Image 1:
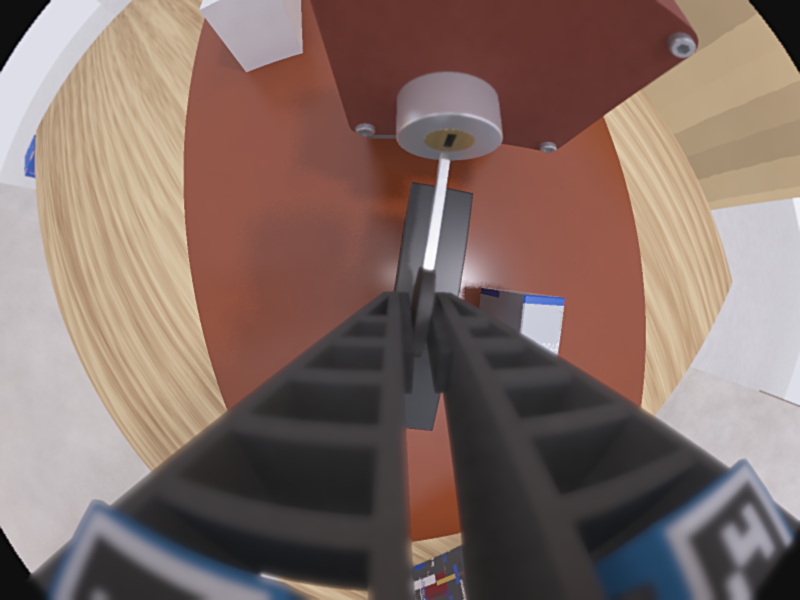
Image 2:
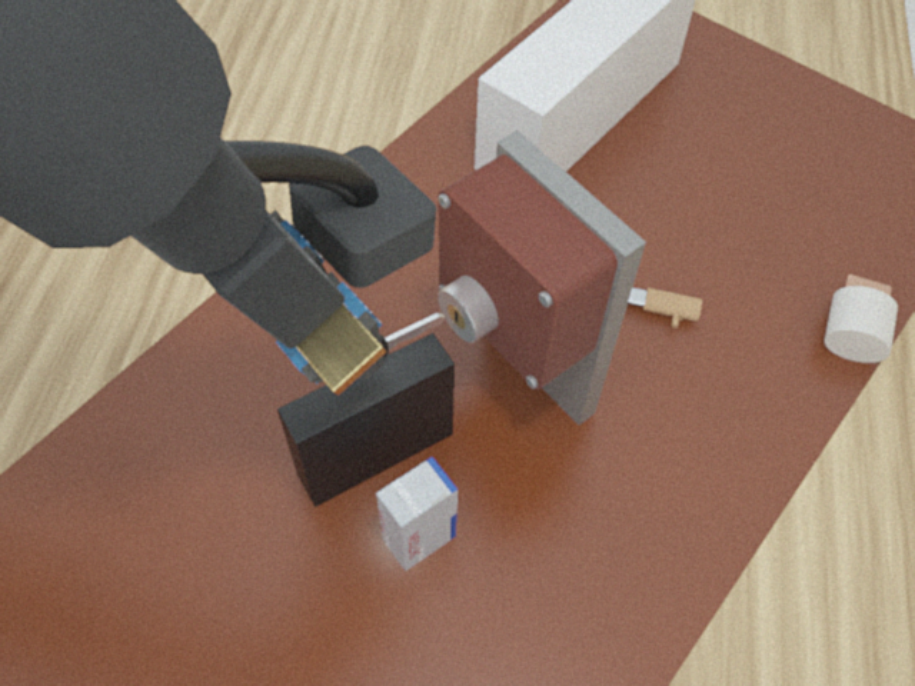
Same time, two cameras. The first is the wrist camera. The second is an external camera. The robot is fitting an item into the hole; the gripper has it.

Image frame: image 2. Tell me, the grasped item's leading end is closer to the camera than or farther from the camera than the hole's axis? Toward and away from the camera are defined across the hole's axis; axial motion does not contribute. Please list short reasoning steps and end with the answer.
Image 2: tip at (443, 317), hole at (456, 316)
Image 1: tip at (444, 155), hole at (449, 140)
Let g be the gap along the axis, d the offset away from image 2's camera, and s the offset downward in image 2
s ≈ -3.2 mm
In image 2 it looks 5.2 mm out along the axis: 0.93 g + 0.36 d = 5.2
In image 1 it looks -1.5 mm across the axis (right is positive): -0.63 d + 0.78 s = -1.5
Solving: g = 6.2 mm, d = -1.6 mm
So: closer
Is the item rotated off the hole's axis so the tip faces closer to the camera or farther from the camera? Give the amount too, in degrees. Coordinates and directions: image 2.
closer, 5°
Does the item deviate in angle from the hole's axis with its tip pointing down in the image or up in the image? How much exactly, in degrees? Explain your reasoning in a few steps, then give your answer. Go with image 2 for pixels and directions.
Tip at (443, 317)
30 mm back along its center line: (388, 343)
If it were straight, that would be at (393, 349)
The difference has a component of 7.9 px up in the image
At about 2.14 px/mm, that's 7.9 / 2.14 = 3.7 mm
Its tail end leans asin(3.7 / 30) = 7° that way, so its tip points down in the image
So: down, 7°
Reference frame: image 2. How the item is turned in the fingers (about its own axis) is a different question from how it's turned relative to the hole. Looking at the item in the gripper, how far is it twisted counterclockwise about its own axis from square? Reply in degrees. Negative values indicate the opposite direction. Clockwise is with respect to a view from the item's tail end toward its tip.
0
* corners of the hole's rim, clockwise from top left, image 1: (447, 133), (457, 134), (451, 147), (442, 147)
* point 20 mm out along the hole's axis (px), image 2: (423, 338)
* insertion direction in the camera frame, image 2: [0.78, -0.52, 0.35]
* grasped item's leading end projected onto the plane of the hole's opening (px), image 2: (453, 310)
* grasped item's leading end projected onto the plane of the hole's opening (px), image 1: (443, 135)
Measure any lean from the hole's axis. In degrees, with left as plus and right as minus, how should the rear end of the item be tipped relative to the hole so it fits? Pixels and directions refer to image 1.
-9°
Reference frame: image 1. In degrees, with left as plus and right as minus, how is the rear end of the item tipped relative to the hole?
+9°
